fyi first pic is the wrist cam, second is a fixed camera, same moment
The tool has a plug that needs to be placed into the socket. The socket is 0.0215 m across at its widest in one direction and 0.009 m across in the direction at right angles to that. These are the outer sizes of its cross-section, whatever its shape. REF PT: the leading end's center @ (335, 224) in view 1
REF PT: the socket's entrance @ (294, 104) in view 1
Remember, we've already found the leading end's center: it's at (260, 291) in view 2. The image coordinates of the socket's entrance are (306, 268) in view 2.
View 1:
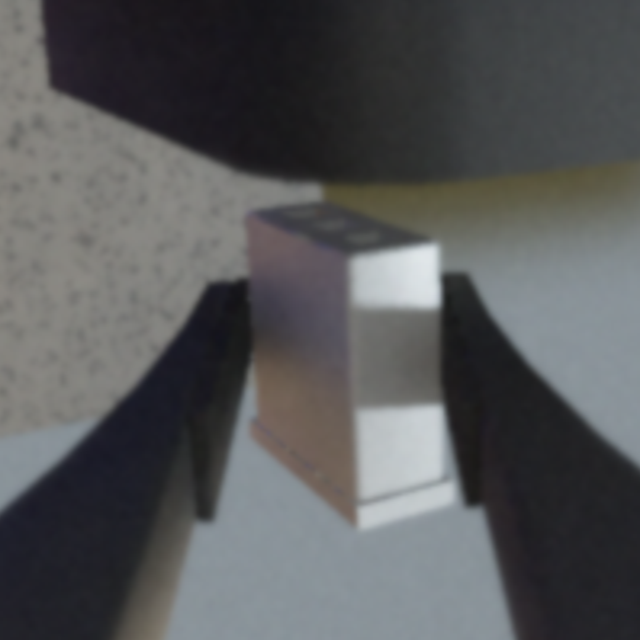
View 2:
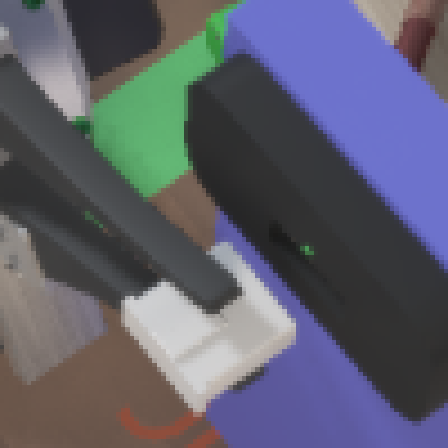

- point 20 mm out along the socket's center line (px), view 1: (305, 336)
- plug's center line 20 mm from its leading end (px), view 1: (344, 442)
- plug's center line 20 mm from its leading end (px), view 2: (171, 350)
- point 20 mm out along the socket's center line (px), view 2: (218, 328)
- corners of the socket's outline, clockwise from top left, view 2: (270, 215), (344, 299), (341, 322), (268, 238)
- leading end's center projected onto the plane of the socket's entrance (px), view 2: (306, 260)
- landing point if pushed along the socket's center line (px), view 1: (330, 101)
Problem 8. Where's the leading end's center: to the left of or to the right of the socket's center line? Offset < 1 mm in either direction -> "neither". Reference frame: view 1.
right
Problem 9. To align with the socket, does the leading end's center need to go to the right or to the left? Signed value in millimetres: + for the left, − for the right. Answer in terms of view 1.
3
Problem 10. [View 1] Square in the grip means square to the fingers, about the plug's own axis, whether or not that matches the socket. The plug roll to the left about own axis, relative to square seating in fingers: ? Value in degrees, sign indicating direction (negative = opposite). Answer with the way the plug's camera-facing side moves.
-27
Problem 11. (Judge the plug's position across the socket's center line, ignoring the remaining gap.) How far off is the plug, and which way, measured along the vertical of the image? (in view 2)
1 mm toward the top
